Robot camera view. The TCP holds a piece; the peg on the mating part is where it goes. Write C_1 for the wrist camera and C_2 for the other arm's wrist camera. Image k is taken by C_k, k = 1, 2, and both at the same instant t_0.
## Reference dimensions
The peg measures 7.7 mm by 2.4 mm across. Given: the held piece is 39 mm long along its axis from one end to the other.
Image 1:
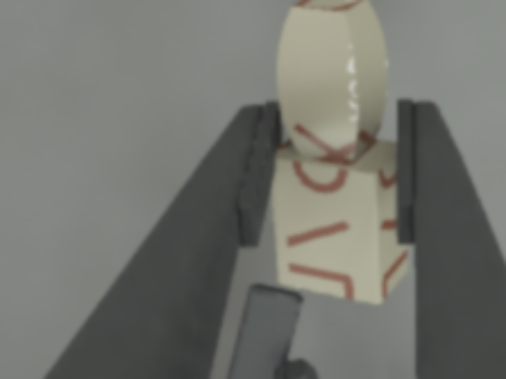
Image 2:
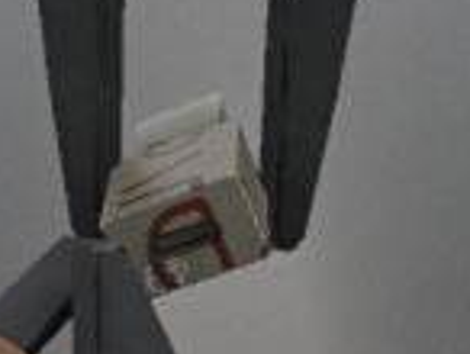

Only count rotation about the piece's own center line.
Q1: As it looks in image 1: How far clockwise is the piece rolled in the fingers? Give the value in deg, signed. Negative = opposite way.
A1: 23

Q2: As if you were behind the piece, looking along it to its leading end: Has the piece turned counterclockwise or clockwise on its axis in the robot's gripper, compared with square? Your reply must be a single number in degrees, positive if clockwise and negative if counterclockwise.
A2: 23
